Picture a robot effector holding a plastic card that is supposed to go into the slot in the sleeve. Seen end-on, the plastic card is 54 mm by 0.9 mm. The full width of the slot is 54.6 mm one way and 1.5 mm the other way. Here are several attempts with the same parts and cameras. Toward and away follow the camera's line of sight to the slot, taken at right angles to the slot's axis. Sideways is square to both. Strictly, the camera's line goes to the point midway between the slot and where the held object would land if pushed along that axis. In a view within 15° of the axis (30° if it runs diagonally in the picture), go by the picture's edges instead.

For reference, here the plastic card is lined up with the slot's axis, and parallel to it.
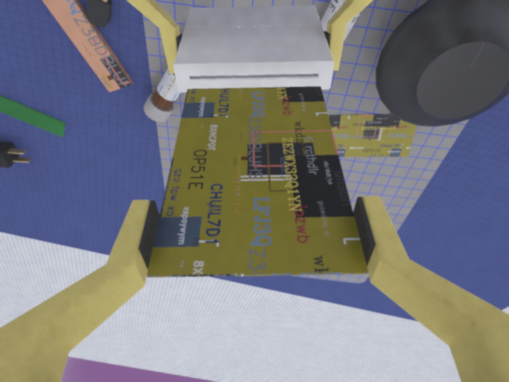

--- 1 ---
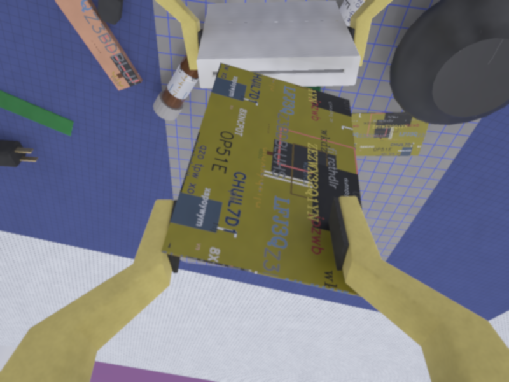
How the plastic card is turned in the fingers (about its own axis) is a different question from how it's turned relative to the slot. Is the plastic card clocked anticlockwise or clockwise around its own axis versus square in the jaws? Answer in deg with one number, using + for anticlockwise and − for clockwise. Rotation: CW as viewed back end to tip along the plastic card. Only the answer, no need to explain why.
-15
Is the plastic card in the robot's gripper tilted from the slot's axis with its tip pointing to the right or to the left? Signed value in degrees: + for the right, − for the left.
7
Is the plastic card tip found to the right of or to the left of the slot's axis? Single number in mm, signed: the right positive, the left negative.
2.7
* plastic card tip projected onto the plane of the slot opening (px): (284, 72)

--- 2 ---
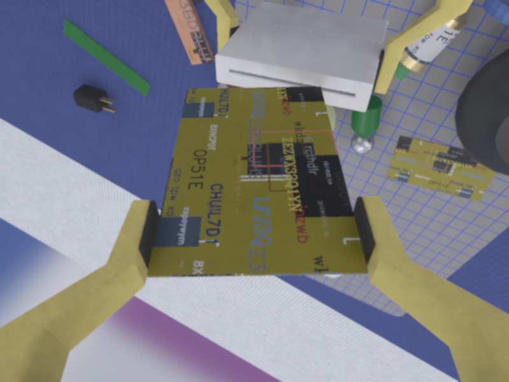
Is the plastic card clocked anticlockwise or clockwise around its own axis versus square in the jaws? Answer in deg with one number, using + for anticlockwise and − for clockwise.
0
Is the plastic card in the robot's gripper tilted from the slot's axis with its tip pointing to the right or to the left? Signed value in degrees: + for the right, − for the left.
-17
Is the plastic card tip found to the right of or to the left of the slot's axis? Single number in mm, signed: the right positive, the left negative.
-11.5
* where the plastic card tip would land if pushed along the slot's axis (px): (261, 76)

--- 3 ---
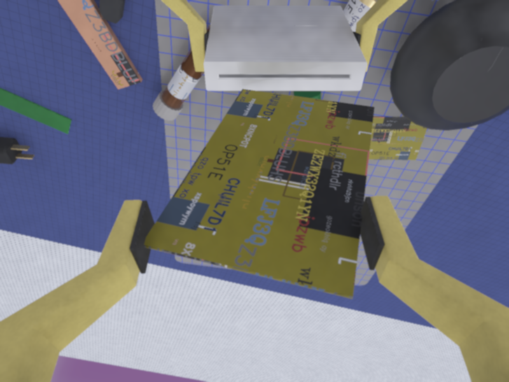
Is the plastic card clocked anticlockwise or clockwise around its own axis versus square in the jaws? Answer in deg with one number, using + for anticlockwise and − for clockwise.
0
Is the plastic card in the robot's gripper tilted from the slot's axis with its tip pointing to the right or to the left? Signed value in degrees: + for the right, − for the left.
16
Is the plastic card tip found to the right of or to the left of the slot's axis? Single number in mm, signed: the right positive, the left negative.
7.1
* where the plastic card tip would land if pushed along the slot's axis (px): (303, 86)

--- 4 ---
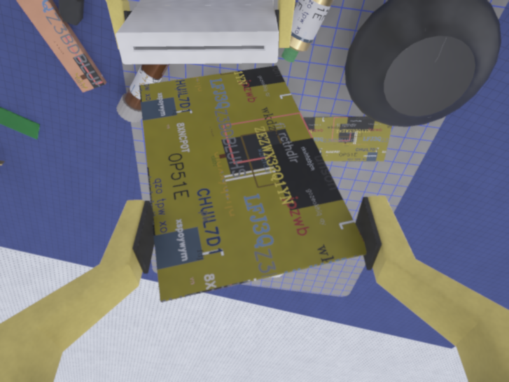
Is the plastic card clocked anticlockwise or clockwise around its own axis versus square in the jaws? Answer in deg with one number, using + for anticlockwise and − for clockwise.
-1
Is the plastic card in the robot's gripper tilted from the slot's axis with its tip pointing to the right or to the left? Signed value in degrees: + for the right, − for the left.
-16
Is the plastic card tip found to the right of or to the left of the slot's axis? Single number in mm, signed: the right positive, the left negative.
6.5
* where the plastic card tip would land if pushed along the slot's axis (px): (213, 57)
